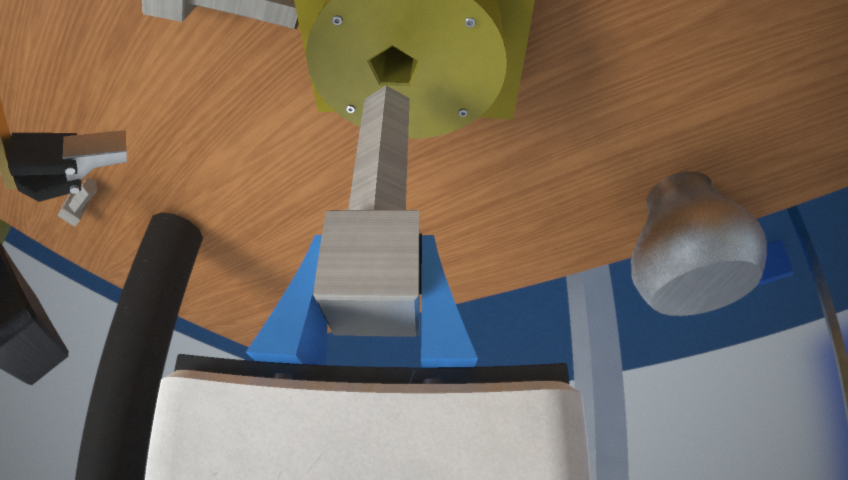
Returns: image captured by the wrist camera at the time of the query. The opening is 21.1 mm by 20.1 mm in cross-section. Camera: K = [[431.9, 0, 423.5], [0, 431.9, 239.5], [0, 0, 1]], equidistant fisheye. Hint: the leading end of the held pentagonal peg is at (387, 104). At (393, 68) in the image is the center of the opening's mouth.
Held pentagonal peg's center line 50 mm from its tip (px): (379, 197)
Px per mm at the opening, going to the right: 2.3
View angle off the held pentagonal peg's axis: 38°
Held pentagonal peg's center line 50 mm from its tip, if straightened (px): (369, 199)
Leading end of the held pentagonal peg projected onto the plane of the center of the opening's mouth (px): (393, 75)

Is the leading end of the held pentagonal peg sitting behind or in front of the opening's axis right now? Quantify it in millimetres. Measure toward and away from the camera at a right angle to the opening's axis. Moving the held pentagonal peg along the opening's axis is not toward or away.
Behind, 4.0 mm

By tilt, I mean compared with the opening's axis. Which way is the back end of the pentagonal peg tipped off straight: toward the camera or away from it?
The back end is tipped toward the camera.

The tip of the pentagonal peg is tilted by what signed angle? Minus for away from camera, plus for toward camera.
-2°

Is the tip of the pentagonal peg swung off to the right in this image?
No.

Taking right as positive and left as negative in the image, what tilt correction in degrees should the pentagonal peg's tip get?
3°
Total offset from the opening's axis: 4.0 mm
